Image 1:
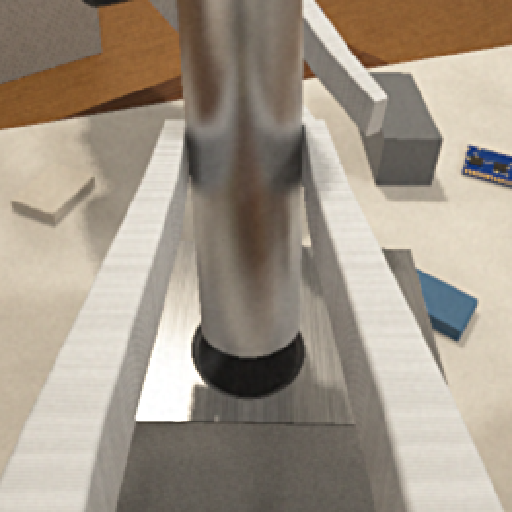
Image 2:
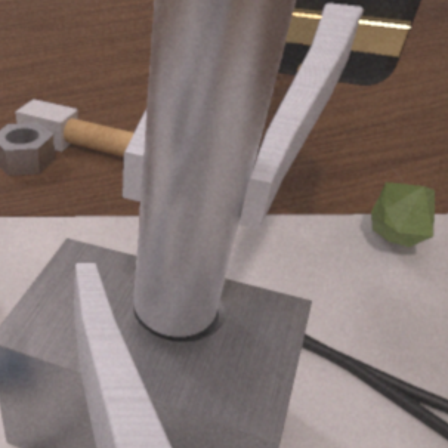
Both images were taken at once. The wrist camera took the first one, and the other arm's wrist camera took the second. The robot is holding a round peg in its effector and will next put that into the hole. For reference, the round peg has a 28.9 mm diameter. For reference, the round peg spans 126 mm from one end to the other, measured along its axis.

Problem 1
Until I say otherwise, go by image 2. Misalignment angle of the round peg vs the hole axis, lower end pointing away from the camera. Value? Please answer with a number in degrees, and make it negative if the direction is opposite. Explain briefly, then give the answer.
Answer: If it were straight, the round peg would be seen about 47° from end-on
It's seen about 37° from end-on
Its upper end leans 47 - 37 = 10° nearer to the camera, so its lower end points further from the camera
=> 10
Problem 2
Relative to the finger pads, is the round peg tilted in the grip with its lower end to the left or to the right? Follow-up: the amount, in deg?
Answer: Left, 2°
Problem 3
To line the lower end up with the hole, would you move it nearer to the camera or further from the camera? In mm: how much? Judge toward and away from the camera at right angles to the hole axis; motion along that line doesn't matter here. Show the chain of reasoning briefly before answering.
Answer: Image 2: lower end at (175, 301), hole at (178, 308)
Image 1: lower end at (250, 319), hole at (247, 346)
Let g be the gap along the axis, d the offset away from image 2's camera, and s the offset to the right in image 2
s ≈ -1.5 mm
In image 2 it looks 2.1 mm out along the axis: 0.72 g + 0.69 d = 2.1
In image 1 it looks 7.5 mm out along the axis: 0.6 g - 0.77 d - 0.21 s = 7.5
Solving: g = 6.8 mm, d = -4.0 mm
=> Further, 4.0 mm
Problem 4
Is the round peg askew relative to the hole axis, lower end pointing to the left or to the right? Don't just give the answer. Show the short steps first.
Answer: Lower end at (175, 301)
50 mm back along its center line: (191, 198)
If it were straight, that would be at (187, 180)
The difference has a component of 5.9 px to the right
At about 3.5 px/mm, that's 5.9 / 3.5 = 1.7 mm
Its upper end leans asin(1.7 / 50) = 2° that way, so its lower end points to the left
=> Left
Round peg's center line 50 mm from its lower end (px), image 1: (245, 167)
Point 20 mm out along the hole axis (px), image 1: (250, 299)
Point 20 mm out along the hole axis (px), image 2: (183, 266)
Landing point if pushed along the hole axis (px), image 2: (173, 315)
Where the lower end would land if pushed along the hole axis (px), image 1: (249, 334)
